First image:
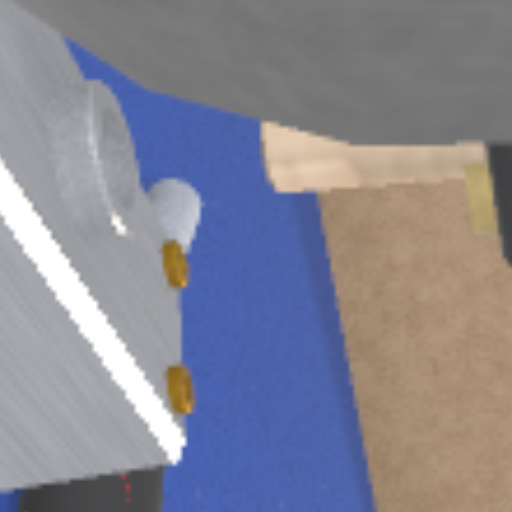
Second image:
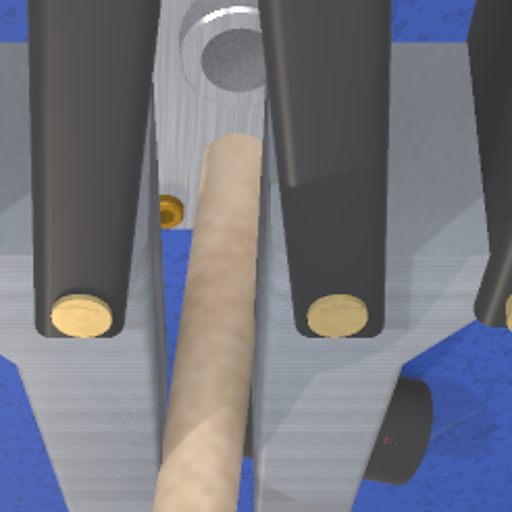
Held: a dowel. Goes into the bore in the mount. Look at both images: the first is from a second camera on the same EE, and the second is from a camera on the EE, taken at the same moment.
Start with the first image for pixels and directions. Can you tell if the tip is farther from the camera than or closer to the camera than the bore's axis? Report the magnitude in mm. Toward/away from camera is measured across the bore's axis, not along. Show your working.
The first image: tip at [270, 148], bore at [118, 159]
The second image: tip at [239, 159], bore at [239, 61]
Let g be the gap along the axis, d the offset away from the first image's camera, and s the offset downward in the first image
s ≈ 1.0 mm
In the first image it looks 13.0 mm out along the axis: 0.97 g + 0.24 d = 13.0
In the second image it looks -0.2 mm across the axis (right is positive): 0.55 d - 0.83 s = -0.2
Solving: g = 13.1 mm, d = 1.1 mm
Answer: 1.1 mm farther

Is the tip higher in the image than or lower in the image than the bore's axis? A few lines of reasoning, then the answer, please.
Tip at [270, 148], bore at [118, 159]
Gap along the axis ≈ 13.1 mm
Pushed straight in, it lands at [124, 170]
Its miss has a component of 11.5 px down in the image
Scale that way ≈ 11.62 px/mm
Offset = 11.5 / 11.62 = 1.0 mm
Answer: Lower

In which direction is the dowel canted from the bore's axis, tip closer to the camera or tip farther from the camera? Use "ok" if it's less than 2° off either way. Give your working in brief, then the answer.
If it were straight, the dowel would be seen about 82° from end-on
It's seen about 76° from end-on
Its tail end leans 82 - 76 = 6° closer to the camera, so its tip points farther from the camera
Answer: Farther
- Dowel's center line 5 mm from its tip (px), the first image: [325, 144]
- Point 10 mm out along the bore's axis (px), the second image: [240, 127]
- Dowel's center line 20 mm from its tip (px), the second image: [221, 298]
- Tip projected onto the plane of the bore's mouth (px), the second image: [238, 72]

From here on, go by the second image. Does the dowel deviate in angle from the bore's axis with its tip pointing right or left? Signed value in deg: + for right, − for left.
6

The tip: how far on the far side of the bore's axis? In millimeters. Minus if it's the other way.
1.5

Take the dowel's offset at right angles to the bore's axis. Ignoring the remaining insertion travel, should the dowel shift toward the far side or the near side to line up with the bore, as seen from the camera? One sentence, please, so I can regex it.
It should shift toward the near side.
